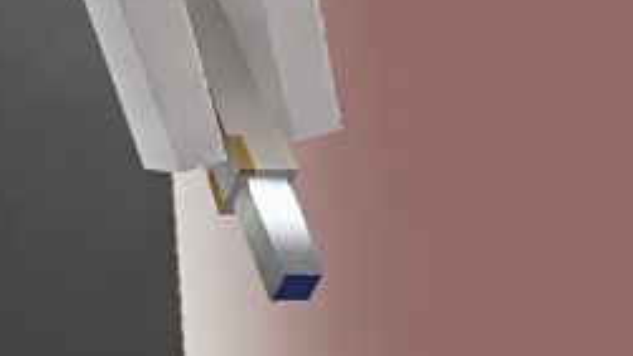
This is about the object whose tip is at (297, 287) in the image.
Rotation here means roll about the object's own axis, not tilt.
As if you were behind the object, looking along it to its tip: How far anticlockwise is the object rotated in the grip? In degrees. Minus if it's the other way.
19.1

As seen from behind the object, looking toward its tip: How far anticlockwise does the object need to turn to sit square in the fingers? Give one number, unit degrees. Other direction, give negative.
-19.1

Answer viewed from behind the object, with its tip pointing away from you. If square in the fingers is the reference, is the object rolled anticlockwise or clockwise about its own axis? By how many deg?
19.1° anticlockwise

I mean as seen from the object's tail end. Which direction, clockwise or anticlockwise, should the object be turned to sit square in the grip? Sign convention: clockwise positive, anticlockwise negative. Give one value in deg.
19.1
